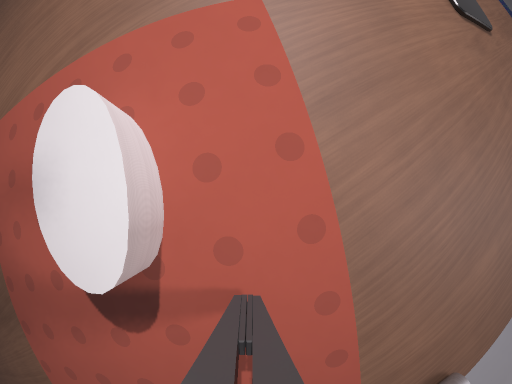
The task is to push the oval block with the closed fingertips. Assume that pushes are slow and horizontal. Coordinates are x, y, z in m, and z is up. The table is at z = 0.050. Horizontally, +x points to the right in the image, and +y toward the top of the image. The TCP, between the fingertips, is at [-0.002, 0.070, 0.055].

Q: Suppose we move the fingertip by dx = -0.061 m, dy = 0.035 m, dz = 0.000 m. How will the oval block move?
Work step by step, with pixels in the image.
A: The push goes from [247, 301] to [119, 220].
In the image, it goes mostly left.
The center of mass is at [93, 185]. Projected to the push's height, it's at [107, 186].
The push's line passes below the center of mass.
Pushing left, below the center of mass, turns it clockwise.
Answer: It slides, and turns clockwise by about 20° (seen from above).

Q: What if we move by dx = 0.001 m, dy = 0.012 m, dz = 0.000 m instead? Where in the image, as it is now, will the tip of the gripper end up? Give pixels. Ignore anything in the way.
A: [250, 276]
